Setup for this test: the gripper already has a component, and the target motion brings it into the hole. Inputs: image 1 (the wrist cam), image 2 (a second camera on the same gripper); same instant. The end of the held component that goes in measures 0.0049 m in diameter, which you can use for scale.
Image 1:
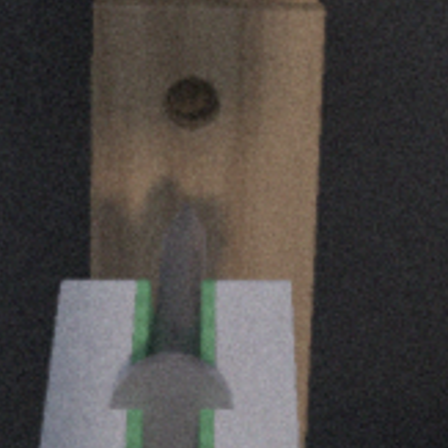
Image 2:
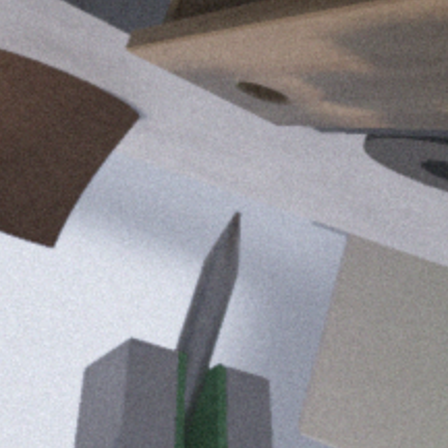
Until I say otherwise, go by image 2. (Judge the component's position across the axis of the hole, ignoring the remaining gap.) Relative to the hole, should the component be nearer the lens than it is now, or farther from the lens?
Farther

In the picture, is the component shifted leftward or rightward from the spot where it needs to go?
It's shifted rightward.

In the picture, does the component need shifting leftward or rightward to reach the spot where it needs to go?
It needs shifting leftward.
